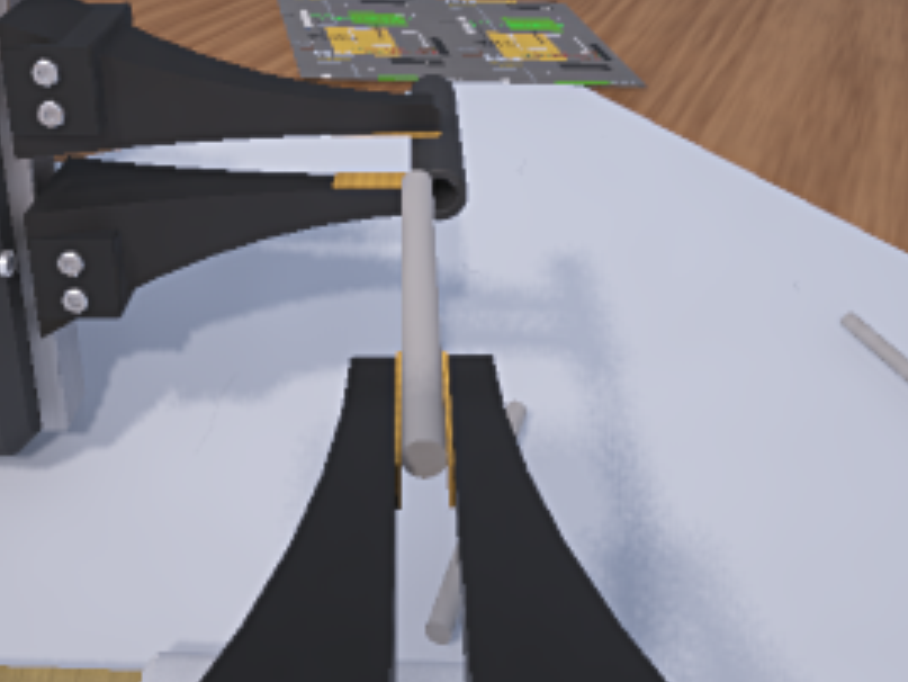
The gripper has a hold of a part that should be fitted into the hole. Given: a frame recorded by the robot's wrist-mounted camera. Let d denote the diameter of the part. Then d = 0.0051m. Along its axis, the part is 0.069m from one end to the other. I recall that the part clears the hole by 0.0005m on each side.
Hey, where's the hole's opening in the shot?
(439, 195)
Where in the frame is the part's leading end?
(416, 183)
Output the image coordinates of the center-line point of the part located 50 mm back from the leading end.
(421, 356)
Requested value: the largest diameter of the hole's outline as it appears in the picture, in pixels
34 px
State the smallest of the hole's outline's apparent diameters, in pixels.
31 px
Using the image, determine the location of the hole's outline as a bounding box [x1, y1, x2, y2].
[422, 180, 456, 211]
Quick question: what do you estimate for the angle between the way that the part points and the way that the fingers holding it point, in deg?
0°
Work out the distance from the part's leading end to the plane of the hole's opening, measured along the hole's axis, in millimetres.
10.1 mm
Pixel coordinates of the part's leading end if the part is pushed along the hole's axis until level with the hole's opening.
(416, 158)
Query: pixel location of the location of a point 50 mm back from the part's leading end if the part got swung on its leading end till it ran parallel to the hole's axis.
(421, 356)
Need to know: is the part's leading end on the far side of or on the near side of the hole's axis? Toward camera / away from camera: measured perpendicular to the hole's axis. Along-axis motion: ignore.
near side
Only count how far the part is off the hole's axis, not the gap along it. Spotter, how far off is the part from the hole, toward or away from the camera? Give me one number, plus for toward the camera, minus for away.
+7.4 mm
